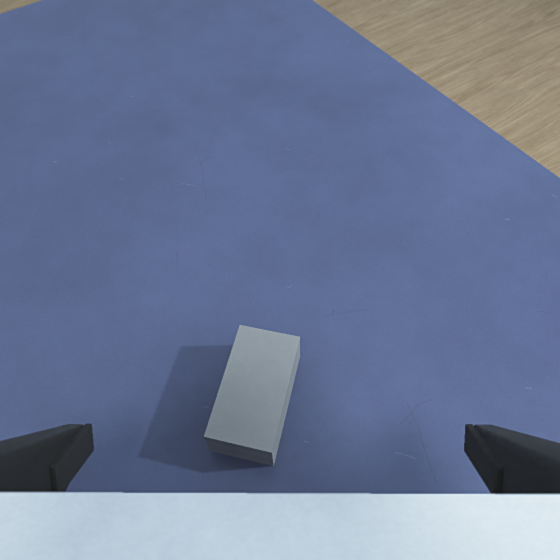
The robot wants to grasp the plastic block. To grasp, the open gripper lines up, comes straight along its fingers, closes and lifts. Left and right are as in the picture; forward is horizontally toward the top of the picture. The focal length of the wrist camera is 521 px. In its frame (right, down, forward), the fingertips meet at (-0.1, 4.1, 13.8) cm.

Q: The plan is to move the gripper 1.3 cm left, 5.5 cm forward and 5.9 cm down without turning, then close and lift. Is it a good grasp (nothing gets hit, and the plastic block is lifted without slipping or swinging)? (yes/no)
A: yes

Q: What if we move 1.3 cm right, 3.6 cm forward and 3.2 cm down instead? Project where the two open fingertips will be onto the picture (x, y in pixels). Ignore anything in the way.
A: (178, 365) and (455, 364)

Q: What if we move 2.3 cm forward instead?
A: (109, 356) and (447, 355)
